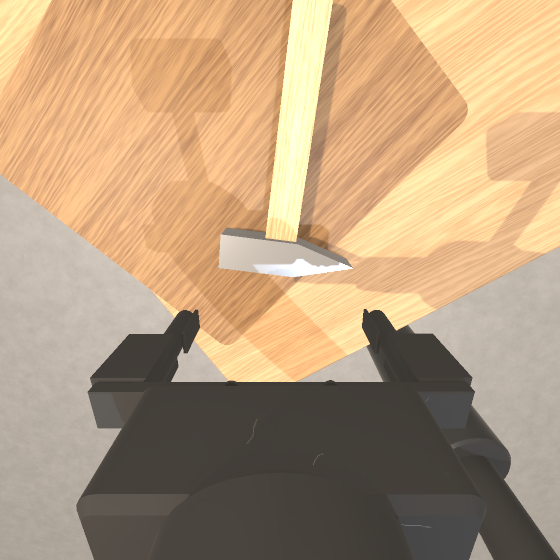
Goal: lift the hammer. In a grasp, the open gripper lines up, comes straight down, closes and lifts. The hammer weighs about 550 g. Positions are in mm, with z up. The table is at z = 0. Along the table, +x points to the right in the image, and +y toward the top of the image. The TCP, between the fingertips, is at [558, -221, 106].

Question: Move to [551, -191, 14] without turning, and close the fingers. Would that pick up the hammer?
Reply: Yes.

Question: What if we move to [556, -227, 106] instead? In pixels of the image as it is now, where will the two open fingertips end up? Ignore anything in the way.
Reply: [196, 328] and [357, 327]

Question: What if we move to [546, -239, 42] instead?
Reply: [205, 301] and [324, 301]

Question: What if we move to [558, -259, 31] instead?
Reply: [225, 317] and [335, 317]

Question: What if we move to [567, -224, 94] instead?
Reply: [219, 313] and [372, 313]
